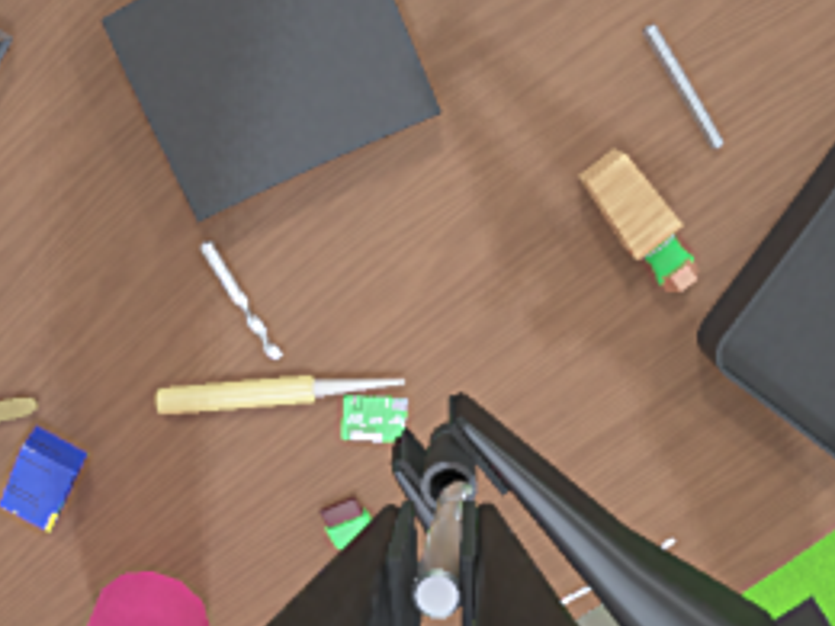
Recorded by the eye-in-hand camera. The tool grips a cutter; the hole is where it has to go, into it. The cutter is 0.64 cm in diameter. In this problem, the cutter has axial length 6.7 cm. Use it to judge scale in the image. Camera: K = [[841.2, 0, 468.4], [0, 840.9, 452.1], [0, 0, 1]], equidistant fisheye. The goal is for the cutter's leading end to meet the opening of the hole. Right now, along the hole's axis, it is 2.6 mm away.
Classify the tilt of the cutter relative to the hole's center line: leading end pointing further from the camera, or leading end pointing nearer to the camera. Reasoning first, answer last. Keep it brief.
If it were straight, the cutter would be seen about 24° from end-on
It's seen about 11° from end-on
Its tail end leans 24 - 11 = 13° nearer to the camera, so its leading end points further from the camera
Answer: further

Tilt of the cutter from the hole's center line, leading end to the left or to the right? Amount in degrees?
2° right

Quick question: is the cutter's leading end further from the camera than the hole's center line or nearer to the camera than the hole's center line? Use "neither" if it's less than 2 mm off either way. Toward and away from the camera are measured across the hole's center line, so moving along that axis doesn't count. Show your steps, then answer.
Leading end at (457, 491), hole at (449, 487)
Gap along the axis ≈ 2.6 mm
Pushed straight in, it lands at (457, 486)
Its miss has a component of 1.7 px nearer to the camera
Scale that way ≈ 4.49 px/mm
Offset = 1.7 / 4.49 = 0.4 mm
Answer: neither

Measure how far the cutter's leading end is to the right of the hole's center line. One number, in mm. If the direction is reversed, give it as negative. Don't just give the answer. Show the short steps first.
Leading end at (457, 491), hole at (449, 487)
Gap along the axis ≈ 2.6 mm
Pushed straight in, it lands at (457, 486)
Its miss has a component of 8.6 px to the right
Scale that way ≈ 4.9 px/mm
Offset = 8.6 / 4.9 = 1.8 mm
Answer: 1.8

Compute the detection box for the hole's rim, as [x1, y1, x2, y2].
[428, 468, 469, 506]

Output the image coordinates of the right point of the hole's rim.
(469, 489)

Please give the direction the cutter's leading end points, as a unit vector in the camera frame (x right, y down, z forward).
[0.02, -0.15, 0.99]

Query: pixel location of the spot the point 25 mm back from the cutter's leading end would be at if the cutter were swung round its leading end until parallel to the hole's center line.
(453, 549)
